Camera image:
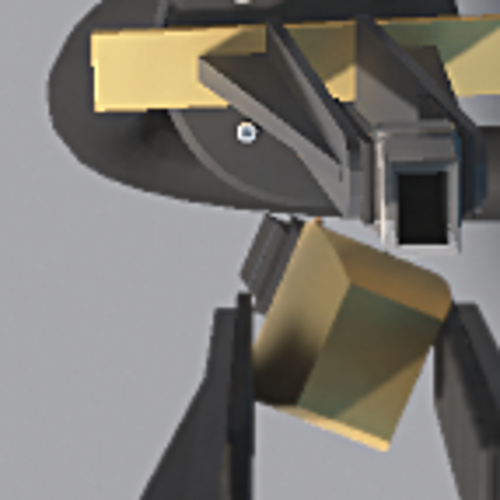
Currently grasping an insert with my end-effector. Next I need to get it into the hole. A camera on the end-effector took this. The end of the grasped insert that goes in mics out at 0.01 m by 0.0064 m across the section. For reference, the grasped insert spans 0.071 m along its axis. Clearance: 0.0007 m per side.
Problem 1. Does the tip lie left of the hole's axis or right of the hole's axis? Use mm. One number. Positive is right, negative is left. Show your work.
Tip at [271, 251], hole at [422, 209]
Gap along the axis ≈ 7.7 mm
Pushed straight in, it lands at [272, 237]
Its miss has a component of 149.6 px left
Scale that way ≈ 6.59 px/mm
Offset = 149.6 / 6.59 = 22.7 mm
Final answer: -22.7

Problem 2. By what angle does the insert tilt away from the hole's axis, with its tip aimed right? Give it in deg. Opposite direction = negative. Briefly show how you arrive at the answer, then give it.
Tip at [271, 251]
50 mm back along its center line: [333, 321]
If it were straight, that would be at [259, 369]
The difference has a component of 73.4 px right
At about 8.62 px/mm, that's 73.4 / 8.62 = 8.5 mm
Its rear end leans asin(8.5 / 50) = 10° that way, so its tip points left
Final answer: -10

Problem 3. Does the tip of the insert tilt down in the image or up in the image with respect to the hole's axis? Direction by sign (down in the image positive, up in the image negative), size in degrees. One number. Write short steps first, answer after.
Tip at [271, 251]
50 mm back along its center line: [333, 321]
If it were straight, that would be at [259, 369]
The difference has a component of 45.8 px up in the image
At about 8.16 px/mm, that's 45.8 / 8.16 = 5.6 mm
Its rear end leans asin(5.6 / 50) = 6° that way, so its tip points down in the image
Final answer: +6

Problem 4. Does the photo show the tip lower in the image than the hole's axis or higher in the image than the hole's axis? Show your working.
Tip at [271, 251], hole at [422, 209]
Gap along the axis ≈ 7.7 mm
Pushed straight in, it lands at [272, 237]
Its miss has a component of 30.4 px down in the image
Scale that way ≈ 6.36 px/mm
Offset = 30.4 / 6.36 = 4.8 mm
Final answer: lower

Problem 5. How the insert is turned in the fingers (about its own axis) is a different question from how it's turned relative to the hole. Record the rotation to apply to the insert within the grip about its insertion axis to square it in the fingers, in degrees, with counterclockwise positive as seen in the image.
+25°

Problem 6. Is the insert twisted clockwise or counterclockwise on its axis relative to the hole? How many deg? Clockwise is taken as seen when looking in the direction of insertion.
25° clockwise
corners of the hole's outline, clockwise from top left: [396, 172], [449, 171], [448, 244], [397, 245]
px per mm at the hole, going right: 6.6
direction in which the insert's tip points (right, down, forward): [-0.12, -0.13, 0.98]
